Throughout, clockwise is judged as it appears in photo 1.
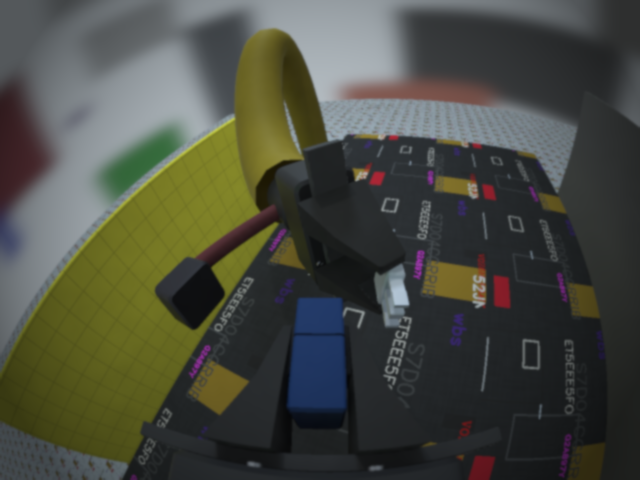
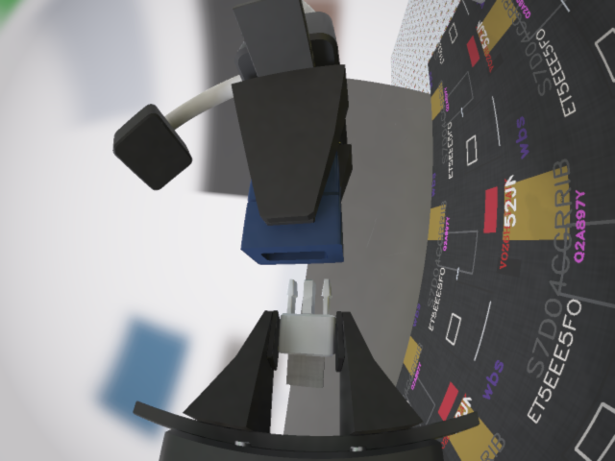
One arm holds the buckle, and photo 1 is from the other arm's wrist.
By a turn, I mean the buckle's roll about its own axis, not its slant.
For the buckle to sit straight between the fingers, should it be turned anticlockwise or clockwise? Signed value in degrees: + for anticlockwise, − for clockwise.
12
